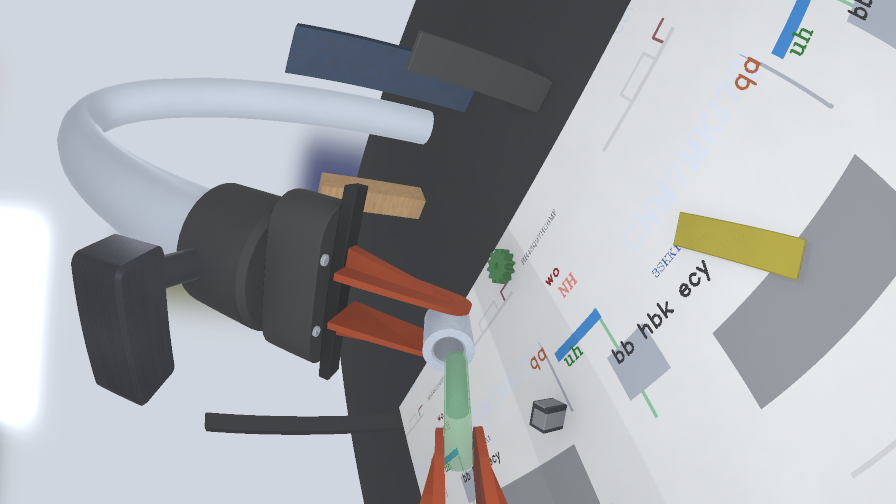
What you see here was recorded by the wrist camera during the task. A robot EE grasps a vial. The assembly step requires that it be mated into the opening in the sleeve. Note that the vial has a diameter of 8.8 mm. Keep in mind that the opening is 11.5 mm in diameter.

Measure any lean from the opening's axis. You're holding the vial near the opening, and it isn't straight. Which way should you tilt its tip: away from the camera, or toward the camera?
away
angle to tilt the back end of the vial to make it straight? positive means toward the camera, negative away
+7°
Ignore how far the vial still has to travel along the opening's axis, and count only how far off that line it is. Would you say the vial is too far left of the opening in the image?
No
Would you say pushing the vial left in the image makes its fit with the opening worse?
No
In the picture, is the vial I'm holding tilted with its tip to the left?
No
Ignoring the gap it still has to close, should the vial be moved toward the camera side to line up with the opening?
Yes
